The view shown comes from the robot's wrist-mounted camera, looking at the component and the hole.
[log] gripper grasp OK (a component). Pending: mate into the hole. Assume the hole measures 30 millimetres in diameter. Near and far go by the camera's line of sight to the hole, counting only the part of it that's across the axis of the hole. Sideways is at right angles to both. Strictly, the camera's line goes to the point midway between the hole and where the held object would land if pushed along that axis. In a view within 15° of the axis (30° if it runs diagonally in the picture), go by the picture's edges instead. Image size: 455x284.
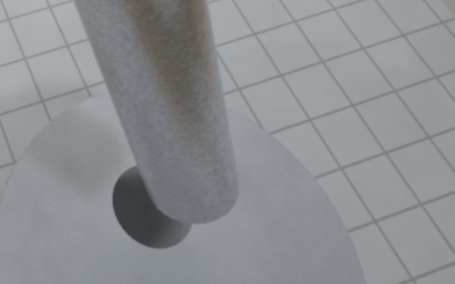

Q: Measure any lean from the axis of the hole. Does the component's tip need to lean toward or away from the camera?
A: It needs to lean toward the camera.

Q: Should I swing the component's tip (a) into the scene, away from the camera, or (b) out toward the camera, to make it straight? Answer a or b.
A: b

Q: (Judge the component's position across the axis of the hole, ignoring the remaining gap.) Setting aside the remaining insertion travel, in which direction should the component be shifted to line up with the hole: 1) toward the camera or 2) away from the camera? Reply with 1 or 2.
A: 1

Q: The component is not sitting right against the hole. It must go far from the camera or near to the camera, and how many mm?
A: Near to the camera, by 1.1 mm.

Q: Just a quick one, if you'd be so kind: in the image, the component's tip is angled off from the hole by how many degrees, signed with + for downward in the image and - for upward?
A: +26.2°

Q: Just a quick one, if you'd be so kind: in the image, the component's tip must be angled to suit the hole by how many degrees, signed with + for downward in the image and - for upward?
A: -26.2°

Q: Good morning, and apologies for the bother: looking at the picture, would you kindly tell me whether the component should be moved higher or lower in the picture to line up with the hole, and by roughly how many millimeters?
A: Lower, by 2.3 mm

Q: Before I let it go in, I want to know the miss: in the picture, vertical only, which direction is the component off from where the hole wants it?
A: Up
